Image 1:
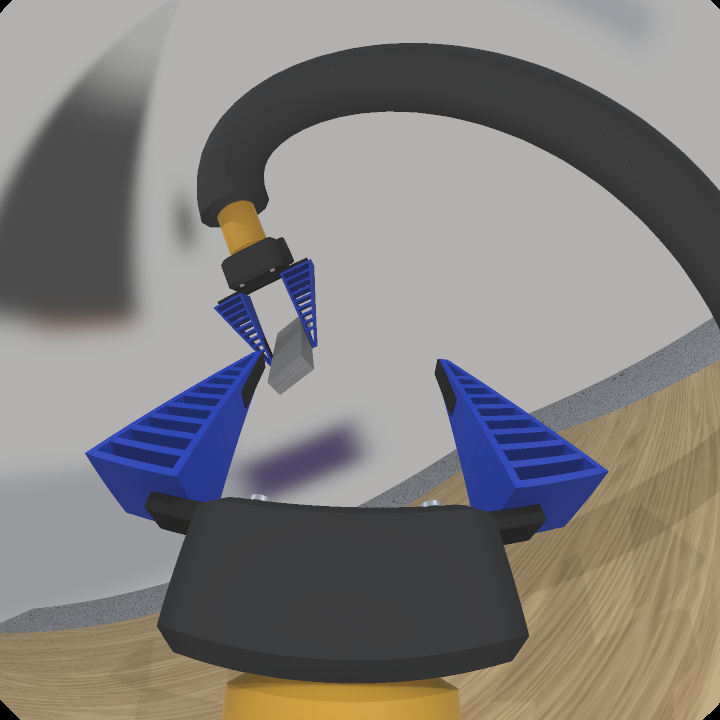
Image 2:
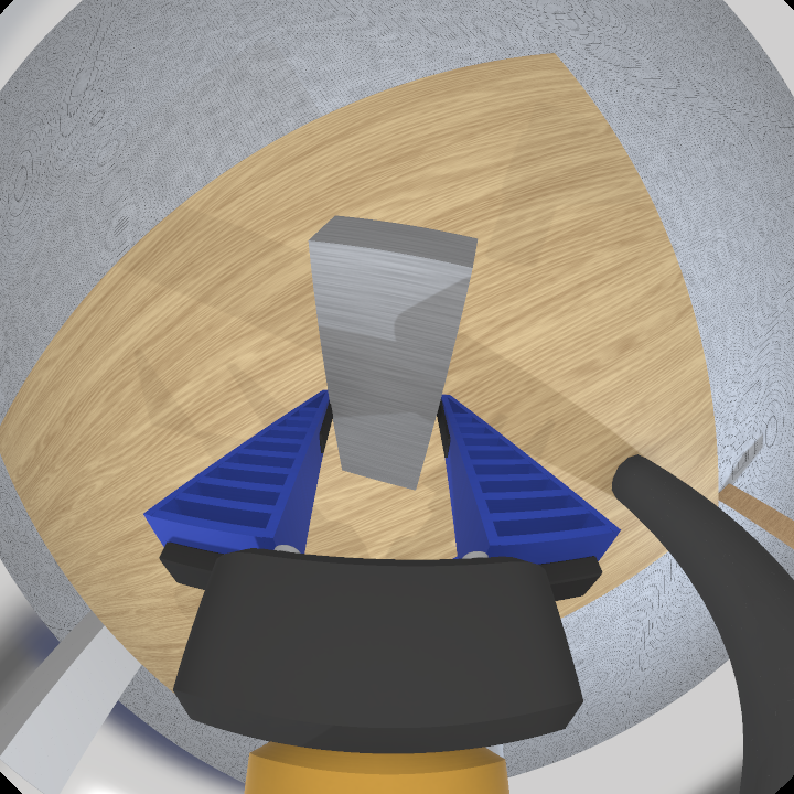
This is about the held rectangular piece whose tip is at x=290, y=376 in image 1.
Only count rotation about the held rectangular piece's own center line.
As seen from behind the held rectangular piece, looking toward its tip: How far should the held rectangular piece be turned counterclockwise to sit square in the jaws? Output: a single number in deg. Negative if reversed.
14
